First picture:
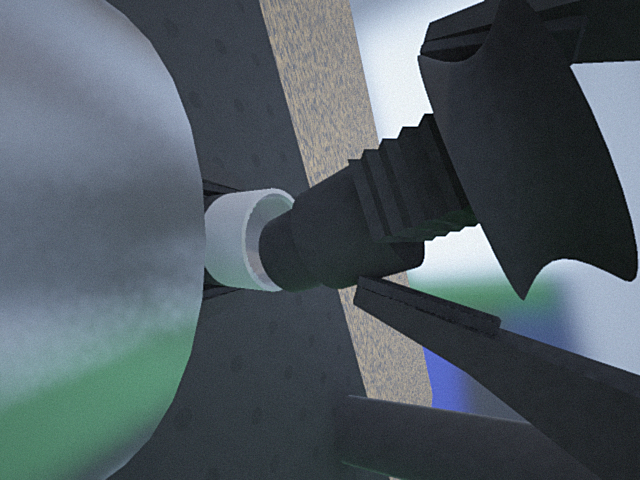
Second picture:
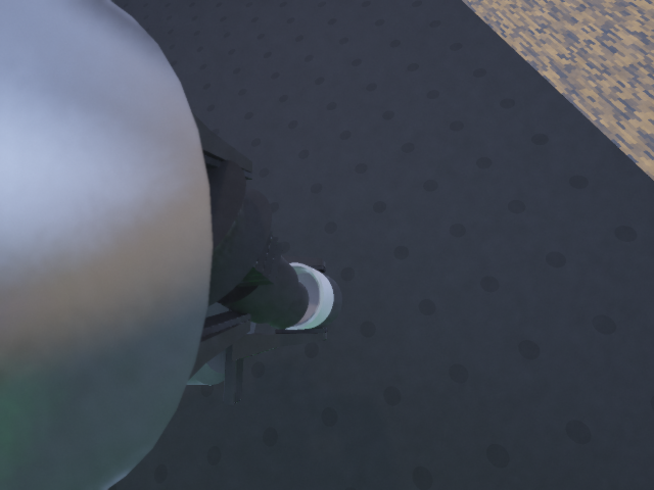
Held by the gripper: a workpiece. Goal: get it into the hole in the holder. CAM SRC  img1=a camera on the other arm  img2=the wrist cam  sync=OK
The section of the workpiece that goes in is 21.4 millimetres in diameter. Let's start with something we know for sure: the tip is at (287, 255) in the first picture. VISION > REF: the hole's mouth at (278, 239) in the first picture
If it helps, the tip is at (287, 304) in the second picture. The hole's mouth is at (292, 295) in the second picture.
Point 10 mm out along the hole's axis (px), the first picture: (308, 239)
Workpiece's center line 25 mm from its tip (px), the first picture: (364, 222)
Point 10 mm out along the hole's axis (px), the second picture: (282, 293)
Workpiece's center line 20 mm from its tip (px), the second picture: (260, 284)
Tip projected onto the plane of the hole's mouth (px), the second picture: (290, 305)
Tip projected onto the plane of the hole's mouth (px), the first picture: (277, 255)

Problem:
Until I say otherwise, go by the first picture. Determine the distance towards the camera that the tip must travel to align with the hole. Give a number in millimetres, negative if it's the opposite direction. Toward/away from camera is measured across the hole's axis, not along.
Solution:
-0.5

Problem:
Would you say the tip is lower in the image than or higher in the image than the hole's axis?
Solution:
Lower

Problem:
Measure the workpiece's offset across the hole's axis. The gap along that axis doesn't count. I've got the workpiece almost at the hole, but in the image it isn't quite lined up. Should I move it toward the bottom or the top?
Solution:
top

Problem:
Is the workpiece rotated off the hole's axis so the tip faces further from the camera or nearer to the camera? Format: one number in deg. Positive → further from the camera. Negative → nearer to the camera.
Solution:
8

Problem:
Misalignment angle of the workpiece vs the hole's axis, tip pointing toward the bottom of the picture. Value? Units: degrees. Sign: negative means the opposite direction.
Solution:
19

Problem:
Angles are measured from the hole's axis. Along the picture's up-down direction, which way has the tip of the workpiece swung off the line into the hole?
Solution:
Downward
